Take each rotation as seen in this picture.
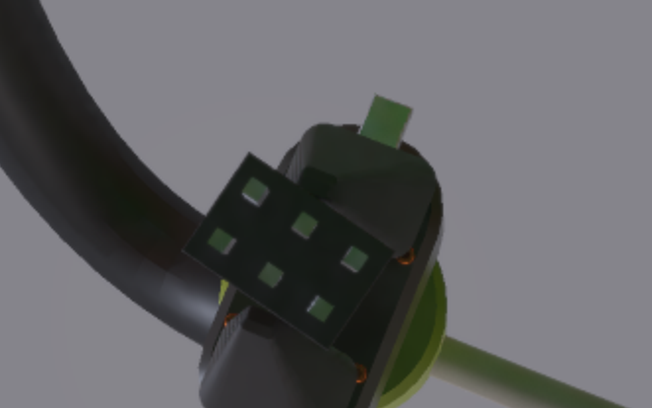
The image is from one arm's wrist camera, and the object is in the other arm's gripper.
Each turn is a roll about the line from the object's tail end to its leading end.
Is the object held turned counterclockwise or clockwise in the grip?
Clockwise
